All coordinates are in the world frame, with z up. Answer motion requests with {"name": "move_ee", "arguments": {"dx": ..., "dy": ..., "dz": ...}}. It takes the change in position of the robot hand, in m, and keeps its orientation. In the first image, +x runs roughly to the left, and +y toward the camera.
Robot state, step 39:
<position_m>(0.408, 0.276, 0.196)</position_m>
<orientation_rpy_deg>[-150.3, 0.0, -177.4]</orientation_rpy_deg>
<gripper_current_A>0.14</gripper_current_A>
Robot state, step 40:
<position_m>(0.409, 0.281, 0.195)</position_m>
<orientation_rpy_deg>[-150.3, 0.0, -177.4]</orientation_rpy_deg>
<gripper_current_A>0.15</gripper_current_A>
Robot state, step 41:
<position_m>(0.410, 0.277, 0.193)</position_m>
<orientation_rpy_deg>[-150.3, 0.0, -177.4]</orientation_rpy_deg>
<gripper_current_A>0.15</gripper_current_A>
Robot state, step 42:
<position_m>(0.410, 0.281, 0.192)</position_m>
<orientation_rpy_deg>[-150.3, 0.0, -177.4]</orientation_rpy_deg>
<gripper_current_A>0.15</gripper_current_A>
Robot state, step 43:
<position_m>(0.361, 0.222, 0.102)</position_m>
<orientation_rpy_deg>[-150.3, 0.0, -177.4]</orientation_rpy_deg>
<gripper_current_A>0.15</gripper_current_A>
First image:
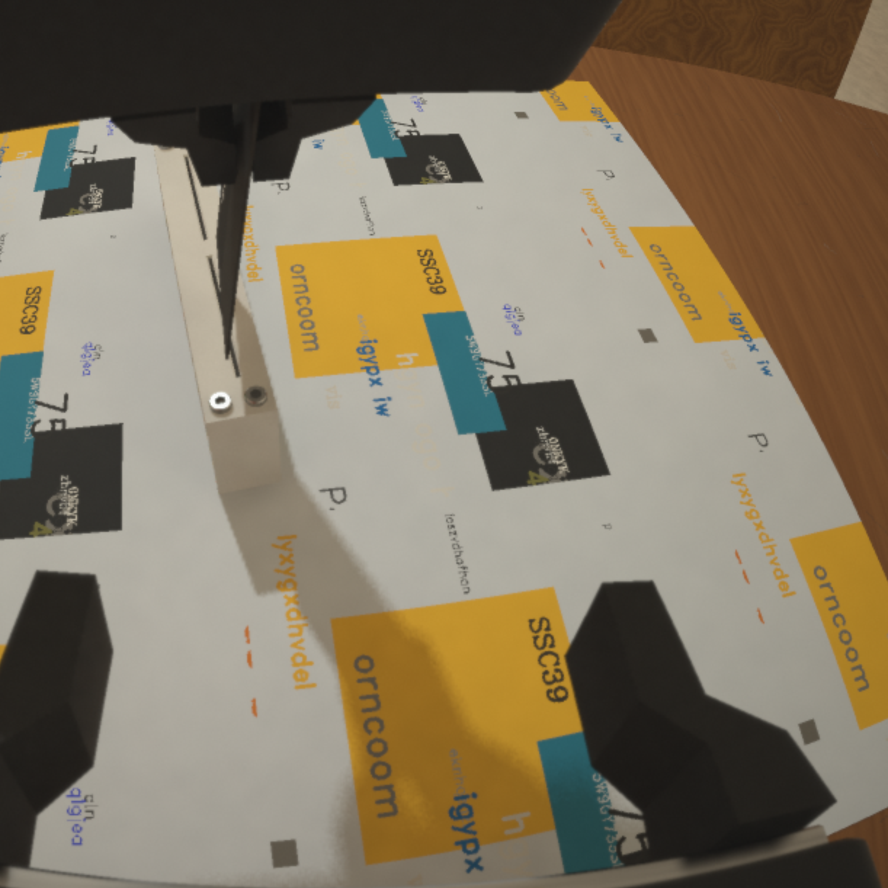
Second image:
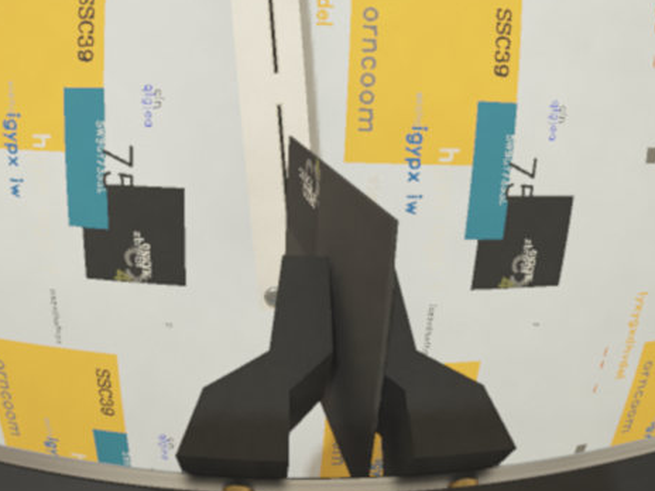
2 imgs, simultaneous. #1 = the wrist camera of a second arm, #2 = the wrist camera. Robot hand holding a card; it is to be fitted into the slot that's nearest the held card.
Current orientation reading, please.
[-150.3, 0.0, -177.4]
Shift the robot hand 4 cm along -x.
{"name": "move_ee", "arguments": {"dx": -0.040, "dy": 0.000, "dz": 0.000}}
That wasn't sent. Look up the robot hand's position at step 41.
(0.410, 0.277, 0.193)
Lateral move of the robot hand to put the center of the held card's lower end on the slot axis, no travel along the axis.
{"name": "move_ee", "arguments": {"dx": 0.001, "dy": -0.007, "dz": 0.000}}
